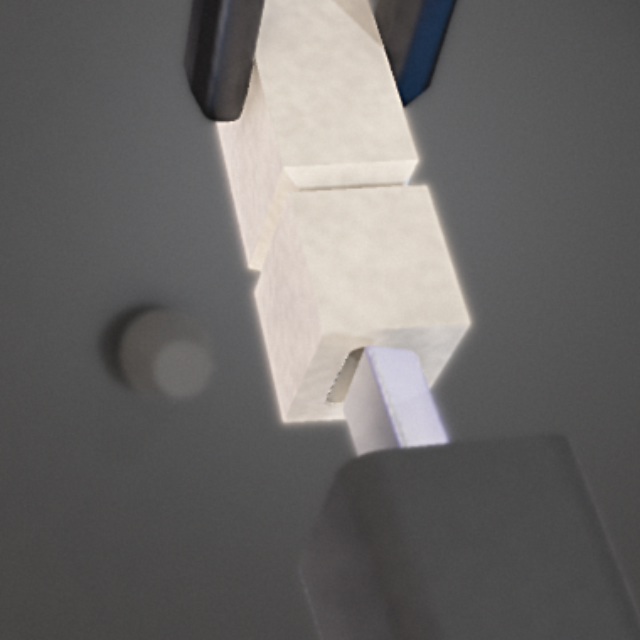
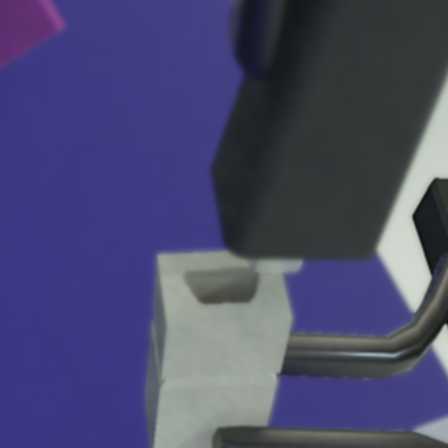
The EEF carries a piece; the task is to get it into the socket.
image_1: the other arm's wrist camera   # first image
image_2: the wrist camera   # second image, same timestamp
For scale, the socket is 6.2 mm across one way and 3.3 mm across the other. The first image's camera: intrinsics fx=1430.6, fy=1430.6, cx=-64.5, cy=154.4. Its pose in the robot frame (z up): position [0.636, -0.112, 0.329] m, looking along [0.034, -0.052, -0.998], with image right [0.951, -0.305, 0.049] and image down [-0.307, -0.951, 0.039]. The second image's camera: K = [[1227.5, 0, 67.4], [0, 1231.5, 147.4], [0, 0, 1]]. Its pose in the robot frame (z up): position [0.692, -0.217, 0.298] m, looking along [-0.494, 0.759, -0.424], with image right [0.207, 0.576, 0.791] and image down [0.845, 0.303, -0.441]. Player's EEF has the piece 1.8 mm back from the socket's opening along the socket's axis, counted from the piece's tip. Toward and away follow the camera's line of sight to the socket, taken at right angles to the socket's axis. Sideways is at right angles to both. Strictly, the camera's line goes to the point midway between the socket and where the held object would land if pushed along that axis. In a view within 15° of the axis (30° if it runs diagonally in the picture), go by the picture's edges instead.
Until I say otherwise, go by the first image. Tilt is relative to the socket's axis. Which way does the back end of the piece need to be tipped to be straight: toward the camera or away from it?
The back end needs to be tipped away from the camera.

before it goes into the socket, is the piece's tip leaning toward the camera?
no

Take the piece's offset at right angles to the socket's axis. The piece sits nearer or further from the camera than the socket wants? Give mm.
Nearer, 4.0 mm.

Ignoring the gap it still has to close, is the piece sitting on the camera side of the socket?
Yes

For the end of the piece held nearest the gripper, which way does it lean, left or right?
right

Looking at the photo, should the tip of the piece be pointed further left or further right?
It should be pointed further right.
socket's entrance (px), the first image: (371, 376)
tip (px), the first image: (379, 374)
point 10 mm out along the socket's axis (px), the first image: (425, 577)
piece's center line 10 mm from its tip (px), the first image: (453, 580)
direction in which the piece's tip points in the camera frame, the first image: [-0.10, -0.75, 0.65]
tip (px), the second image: (272, 259)
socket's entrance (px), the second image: (223, 285)
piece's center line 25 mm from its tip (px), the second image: (359, 31)
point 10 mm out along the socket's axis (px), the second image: (236, 204)
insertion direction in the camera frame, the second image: [0.00, 0.68, 0.74]
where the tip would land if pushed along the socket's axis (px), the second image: (269, 273)
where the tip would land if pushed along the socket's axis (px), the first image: (370, 340)
